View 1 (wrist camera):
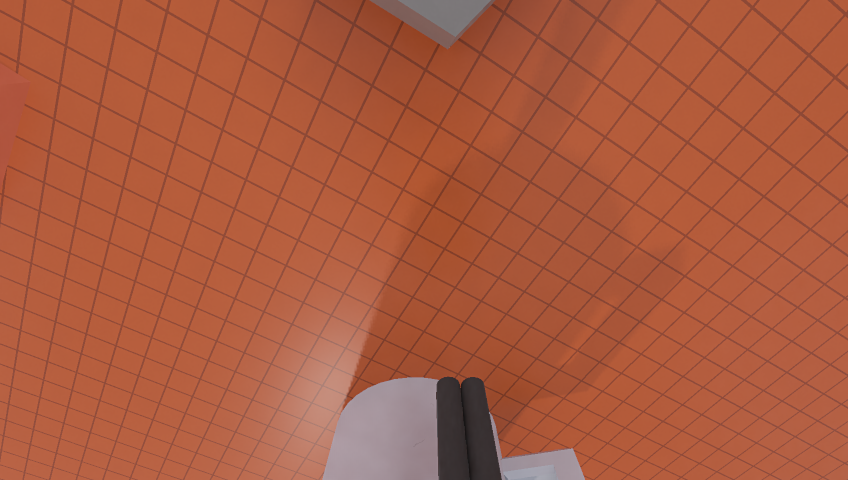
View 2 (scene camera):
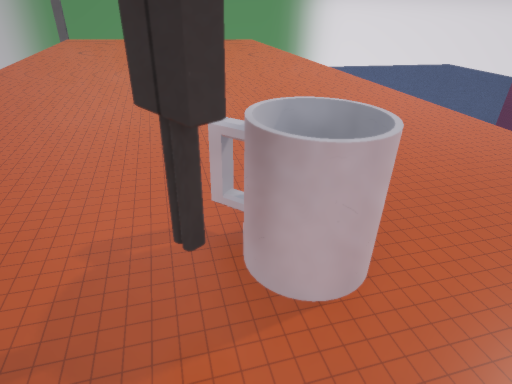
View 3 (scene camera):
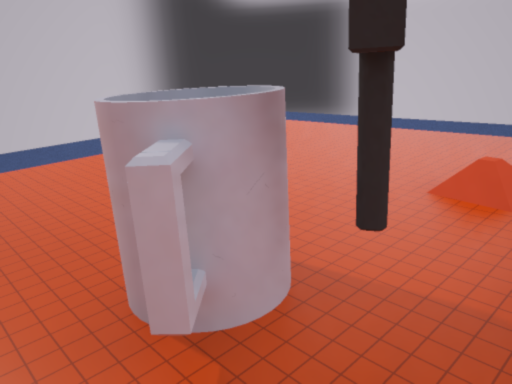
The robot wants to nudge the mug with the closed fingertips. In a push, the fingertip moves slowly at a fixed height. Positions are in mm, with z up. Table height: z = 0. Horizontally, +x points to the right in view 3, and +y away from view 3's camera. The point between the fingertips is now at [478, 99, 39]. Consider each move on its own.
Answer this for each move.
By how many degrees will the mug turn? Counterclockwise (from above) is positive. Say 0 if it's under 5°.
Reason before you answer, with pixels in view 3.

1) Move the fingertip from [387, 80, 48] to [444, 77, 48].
Center of mass: [200, 212]
Path: [86, 235] to [274, 229]
Looking along the push, its line passes 48 mm right of the center of mass.
Pushing on the right turns it counterclockwise.
Answer: 40

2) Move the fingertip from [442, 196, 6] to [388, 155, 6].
Center of mass: [200, 212]
Path: [266, 217] to [163, 251]
Looking along the push, its line passes 38 mm right of the center of mass.
Pushing on the right turns it counterclockwise.
Answer: 42

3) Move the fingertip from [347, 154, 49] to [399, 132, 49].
Center of mass: [200, 212]
Path: [66, 176] to [163, 182]
The line of the push goes through the center of mass.
That leaves almost no lever to turn it.
Answer: 0

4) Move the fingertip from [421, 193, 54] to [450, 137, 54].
Center of mass: [200, 212]
Path: [225, 141] to [283, 161]
Looking along the push, its line passes 37 mm left of the center of mass.
Pushing on the left turns it clockwise.
Answer: -38

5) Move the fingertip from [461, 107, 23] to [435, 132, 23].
Center of mass: [200, 212]
Path: [319, 256] to [251, 233]
Looking along the push, its line passes 18 mm right of the center of mass.
Pushing on the right turns it counterclockwise.
Answer: 21
